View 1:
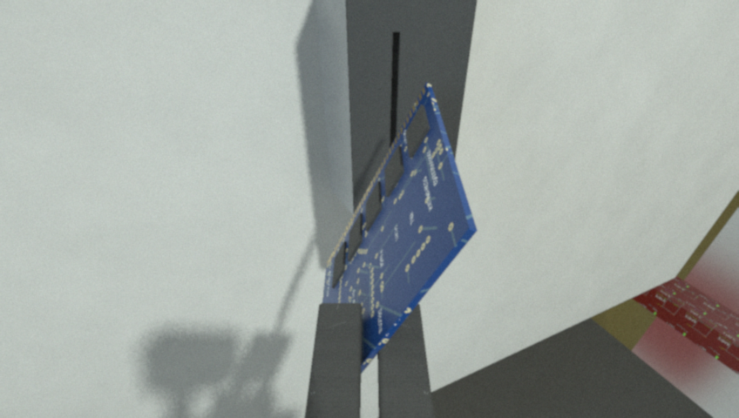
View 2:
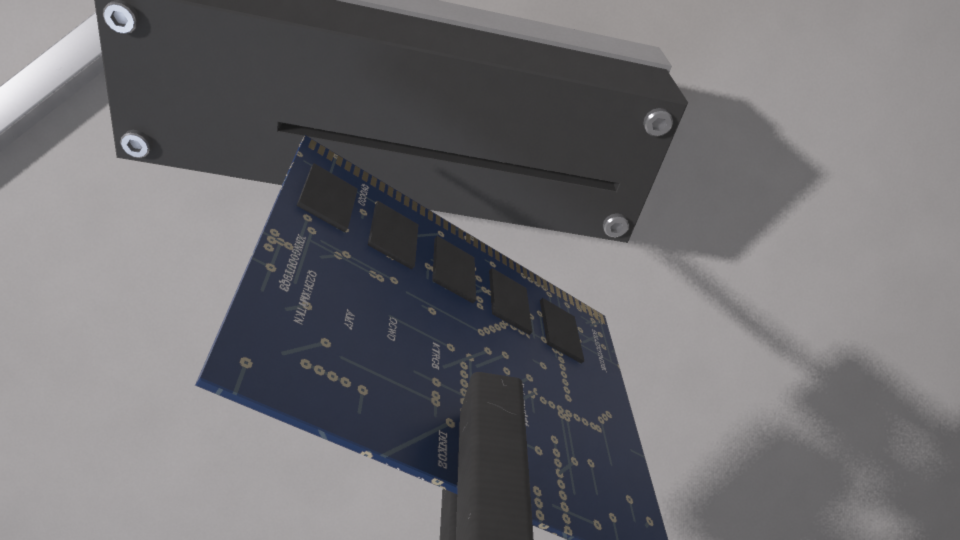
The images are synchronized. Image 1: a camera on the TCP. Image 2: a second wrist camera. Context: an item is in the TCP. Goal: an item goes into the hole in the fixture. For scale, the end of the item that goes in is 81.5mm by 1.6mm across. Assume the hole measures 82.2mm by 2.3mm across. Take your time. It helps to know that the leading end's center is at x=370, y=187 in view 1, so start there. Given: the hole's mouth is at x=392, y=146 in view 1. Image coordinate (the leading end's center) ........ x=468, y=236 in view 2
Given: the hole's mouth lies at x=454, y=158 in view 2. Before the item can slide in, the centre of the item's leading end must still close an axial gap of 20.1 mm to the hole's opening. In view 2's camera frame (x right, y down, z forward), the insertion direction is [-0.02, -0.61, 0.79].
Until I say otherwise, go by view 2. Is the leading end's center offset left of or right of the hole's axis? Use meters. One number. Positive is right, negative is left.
+0.0035
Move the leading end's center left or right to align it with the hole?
Left
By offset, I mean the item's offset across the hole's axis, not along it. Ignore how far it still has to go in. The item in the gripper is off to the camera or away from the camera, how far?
Away from the camera, 8.6 mm.
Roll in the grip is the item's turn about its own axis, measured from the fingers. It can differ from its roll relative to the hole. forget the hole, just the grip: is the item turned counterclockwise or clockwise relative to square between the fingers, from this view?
clockwise
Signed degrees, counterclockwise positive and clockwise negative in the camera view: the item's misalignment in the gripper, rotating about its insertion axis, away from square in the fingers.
-24.5°
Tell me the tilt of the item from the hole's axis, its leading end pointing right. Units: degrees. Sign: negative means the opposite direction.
-0.6
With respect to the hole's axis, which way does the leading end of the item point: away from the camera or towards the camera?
Away
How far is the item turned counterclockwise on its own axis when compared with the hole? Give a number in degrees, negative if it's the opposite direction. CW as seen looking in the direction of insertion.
-24.8
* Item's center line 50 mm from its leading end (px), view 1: x=371, y=300
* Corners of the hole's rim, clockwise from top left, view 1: x=392, y=36, x=399, y=36, x=392, y=227, x=387, y=227
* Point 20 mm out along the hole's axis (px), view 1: x=393, y=175
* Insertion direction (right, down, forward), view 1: [0.03, -0.61, 0.80]
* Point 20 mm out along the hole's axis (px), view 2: x=453, y=203
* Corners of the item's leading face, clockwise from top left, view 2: x=313, y=139, x=599, y=311, x=594, y=315, x=309, y=145
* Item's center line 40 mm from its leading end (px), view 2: x=472, y=365
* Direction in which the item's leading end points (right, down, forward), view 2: [-0.03, -0.59, 0.81]
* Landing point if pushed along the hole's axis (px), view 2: x=468, y=189
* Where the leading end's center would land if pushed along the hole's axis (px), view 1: x=372, y=158
